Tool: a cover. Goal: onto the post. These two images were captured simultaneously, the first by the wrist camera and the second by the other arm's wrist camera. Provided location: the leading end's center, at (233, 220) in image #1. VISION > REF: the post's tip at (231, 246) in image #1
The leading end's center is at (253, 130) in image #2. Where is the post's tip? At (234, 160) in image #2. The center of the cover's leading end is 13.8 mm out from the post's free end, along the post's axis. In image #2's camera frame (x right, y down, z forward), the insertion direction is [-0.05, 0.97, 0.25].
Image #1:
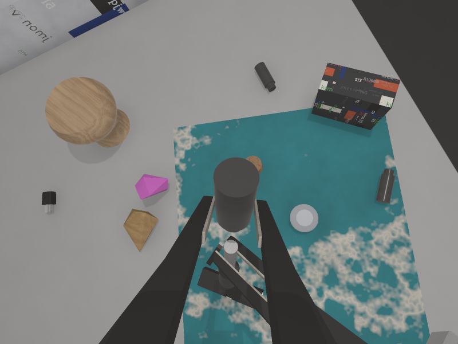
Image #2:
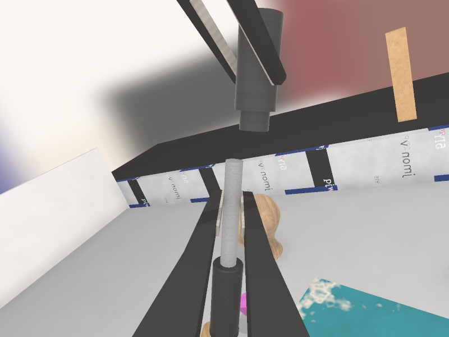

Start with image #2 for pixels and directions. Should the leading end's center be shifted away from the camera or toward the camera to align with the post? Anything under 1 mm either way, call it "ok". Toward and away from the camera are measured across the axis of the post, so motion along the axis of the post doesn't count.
Toward
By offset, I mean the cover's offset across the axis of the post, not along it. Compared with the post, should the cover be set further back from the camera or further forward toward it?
Further forward
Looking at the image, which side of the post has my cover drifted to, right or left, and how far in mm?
Right, 8.0 mm
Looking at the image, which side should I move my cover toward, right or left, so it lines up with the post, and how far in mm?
Left, 8.0 mm
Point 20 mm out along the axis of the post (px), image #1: (232, 235)
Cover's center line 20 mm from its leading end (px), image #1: (234, 205)
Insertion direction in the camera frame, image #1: [-0.03, 0.51, 0.86]
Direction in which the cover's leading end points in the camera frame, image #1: [-0.02, 0.51, 0.86]
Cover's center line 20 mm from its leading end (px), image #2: (256, 86)
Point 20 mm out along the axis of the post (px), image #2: (237, 116)
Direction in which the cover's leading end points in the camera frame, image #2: [-0.04, 0.97, 0.25]
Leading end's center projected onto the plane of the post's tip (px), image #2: (251, 158)
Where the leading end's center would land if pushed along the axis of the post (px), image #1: (232, 229)
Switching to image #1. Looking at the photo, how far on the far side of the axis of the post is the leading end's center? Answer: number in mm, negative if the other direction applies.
+10.6
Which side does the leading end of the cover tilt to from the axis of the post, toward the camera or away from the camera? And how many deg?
0°
